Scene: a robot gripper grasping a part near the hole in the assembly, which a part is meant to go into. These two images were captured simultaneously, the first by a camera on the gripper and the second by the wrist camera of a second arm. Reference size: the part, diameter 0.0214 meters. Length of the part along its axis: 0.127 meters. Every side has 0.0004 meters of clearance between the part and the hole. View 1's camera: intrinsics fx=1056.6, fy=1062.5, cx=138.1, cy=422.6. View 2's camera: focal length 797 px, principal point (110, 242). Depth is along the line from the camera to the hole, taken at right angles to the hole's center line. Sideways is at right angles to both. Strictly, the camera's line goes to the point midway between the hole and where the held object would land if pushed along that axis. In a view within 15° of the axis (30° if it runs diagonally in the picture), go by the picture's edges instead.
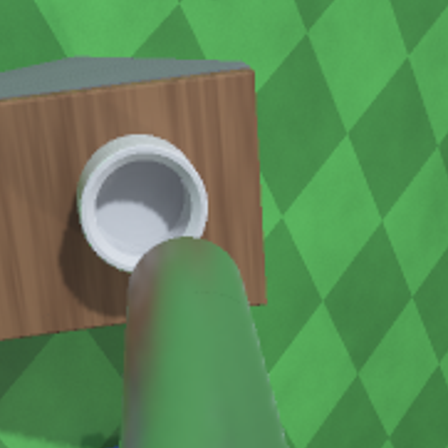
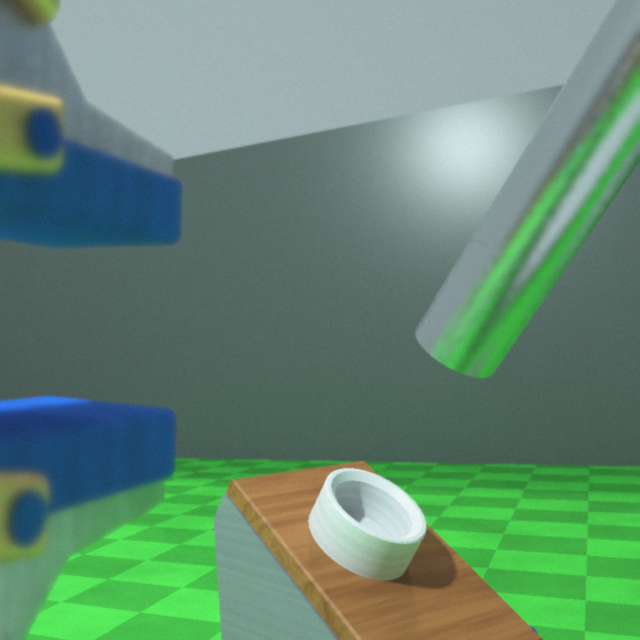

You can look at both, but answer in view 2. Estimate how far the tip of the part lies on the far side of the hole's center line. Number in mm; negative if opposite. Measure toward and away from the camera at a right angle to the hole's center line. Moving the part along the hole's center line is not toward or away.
3.5

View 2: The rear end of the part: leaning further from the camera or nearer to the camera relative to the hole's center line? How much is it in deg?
4° nearer

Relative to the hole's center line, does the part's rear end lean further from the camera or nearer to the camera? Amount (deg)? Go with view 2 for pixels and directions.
4° nearer

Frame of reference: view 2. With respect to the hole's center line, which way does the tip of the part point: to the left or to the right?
left

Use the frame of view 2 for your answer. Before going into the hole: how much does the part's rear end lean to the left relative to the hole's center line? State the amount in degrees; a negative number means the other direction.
-5
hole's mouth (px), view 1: (144, 211)
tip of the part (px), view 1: (185, 293)
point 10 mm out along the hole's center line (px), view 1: (149, 222)
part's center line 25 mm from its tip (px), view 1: (190, 341)
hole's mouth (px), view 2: (376, 502)
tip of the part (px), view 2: (454, 349)
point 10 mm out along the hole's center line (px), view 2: (390, 475)
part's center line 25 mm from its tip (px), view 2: (504, 272)
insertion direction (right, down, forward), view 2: [-0.26, 0.89, 0.38]
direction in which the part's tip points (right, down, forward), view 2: [-0.29, 0.83, 0.48]
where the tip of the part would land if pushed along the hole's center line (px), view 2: (379, 497)
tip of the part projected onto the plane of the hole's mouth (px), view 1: (153, 223)

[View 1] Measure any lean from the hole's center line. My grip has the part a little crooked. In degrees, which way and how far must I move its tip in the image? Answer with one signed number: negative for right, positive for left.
6°

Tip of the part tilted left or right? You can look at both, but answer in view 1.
Right

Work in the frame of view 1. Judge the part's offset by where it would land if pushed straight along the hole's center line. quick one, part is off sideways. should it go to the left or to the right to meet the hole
to the left
